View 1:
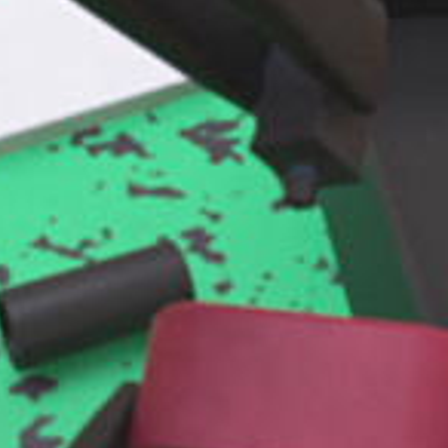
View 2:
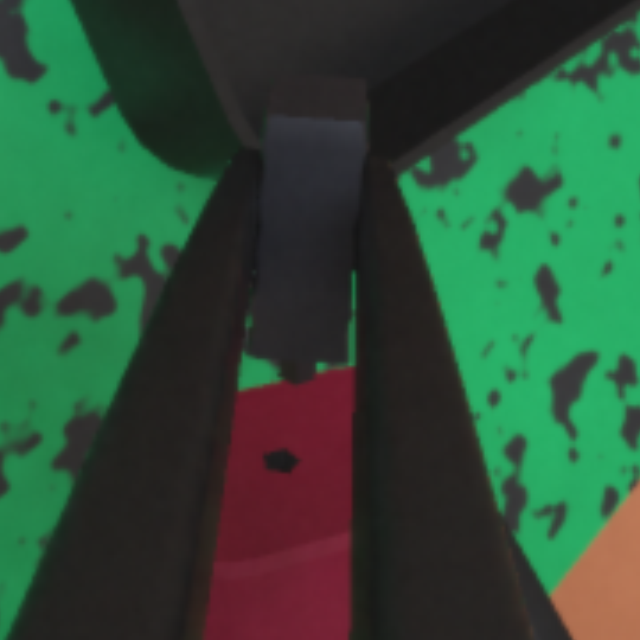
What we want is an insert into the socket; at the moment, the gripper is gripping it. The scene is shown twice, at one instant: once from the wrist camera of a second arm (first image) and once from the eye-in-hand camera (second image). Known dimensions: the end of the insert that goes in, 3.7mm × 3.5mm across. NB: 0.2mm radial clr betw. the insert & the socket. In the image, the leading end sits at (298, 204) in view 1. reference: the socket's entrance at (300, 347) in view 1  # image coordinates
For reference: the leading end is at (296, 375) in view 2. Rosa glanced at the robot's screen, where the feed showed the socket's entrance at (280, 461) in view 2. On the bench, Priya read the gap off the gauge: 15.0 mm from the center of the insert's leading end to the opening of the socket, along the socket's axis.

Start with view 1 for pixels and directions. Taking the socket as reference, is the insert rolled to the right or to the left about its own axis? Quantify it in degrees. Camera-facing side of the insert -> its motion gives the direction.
Hard to tell from this view: somewhere between 53° left and 22° left. I'd look again from closer, or from another side.
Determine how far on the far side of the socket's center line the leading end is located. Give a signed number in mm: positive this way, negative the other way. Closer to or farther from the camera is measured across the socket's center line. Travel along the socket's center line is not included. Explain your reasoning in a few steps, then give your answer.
View 1: leading end at (298, 204), socket at (300, 347)
View 2: leading end at (296, 375), socket at (280, 461)
Let g be the gap along the axis, d the offset away from view 1's camera, and s the offset to the right in view 1
s ≈ -2.8 mm
In view 1 it looks 16.0 mm out along the axis: 0.95 g - 0.3 d = 16.0
In view 2 it looks 8.1 mm out along the axis: 0.8 g + 0.5 d + 0.34 s = 8.1
Solving: g = 15.0 mm, d = -5.9 mm
Final answer: -5.9
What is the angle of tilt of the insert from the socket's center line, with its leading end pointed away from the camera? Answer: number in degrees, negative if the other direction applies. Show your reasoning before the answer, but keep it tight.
Leading end at (298, 204)
10 mm back along its center line: (311, 129)
If it were straight, that would be at (310, 128)
The difference has a component of 1.0 px further from the camera
At about 3.75 px/mm, that's 1.0 / 3.75 = 0.3 mm
Its rear end leans asin(0.3 / 10) = 2° that way, so its leading end points nearer to the camera
Final answer: -2
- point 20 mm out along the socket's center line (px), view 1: (324, 189)
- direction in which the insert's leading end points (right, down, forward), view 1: [-0.14, 0.86, -0.49]
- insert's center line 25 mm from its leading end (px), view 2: (314, 144)
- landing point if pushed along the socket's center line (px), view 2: (286, 502)
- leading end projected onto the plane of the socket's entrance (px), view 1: (278, 327)
